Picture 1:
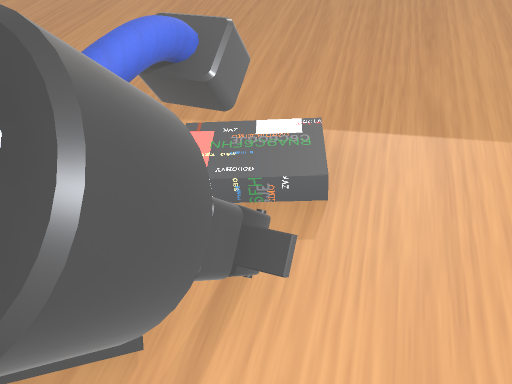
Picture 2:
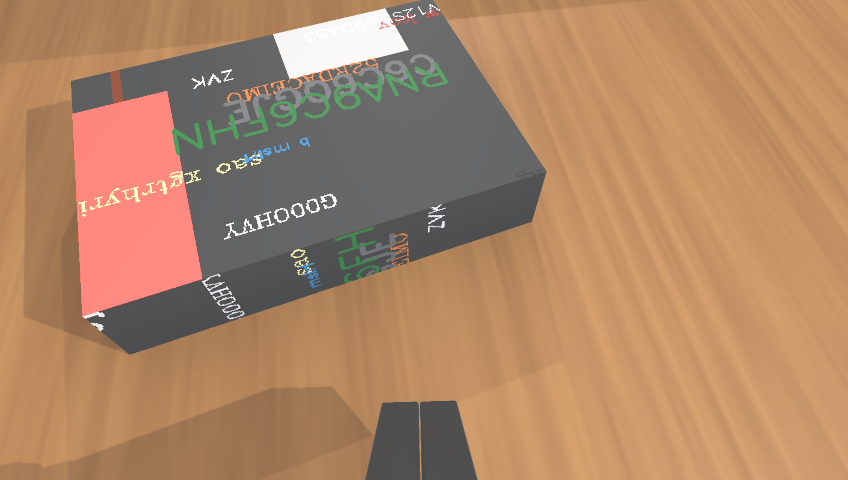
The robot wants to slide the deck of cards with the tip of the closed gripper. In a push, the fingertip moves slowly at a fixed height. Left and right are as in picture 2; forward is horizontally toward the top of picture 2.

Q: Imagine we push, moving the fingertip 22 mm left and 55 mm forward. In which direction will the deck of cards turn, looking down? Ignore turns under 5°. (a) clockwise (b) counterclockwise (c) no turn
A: c

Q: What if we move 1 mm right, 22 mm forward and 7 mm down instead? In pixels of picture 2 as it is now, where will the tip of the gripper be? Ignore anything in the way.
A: (424, 356)

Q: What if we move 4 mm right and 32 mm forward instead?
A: (442, 294)

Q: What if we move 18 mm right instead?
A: (525, 461)

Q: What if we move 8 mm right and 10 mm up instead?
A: (471, 449)

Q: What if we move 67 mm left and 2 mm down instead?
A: (41, 463)
